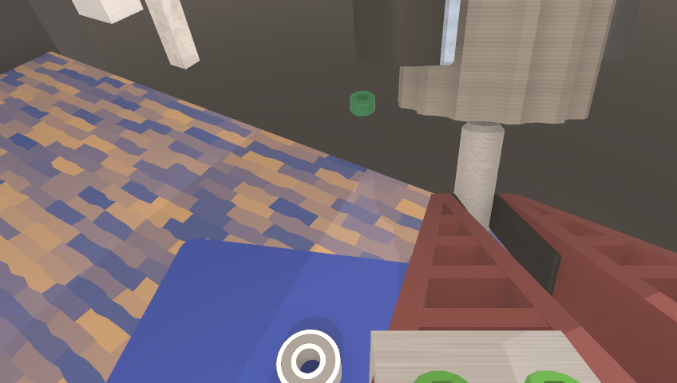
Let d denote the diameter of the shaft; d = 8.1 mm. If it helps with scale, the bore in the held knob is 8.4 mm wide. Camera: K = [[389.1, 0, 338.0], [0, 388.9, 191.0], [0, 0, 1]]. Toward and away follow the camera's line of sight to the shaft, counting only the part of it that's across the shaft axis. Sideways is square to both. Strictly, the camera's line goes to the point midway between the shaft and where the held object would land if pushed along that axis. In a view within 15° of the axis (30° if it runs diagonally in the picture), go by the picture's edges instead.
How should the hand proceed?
It's lined up and straight, so guide it straight on.

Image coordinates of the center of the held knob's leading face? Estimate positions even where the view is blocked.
(486, 105)

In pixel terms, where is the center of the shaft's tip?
(483, 122)

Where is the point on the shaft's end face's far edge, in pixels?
(484, 120)

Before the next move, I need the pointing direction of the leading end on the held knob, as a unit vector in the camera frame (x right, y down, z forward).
[0.00, 0.93, 0.38]

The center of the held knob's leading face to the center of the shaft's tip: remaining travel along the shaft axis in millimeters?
3.5 mm

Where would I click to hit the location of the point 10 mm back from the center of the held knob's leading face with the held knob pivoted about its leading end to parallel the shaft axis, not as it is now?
(494, 51)
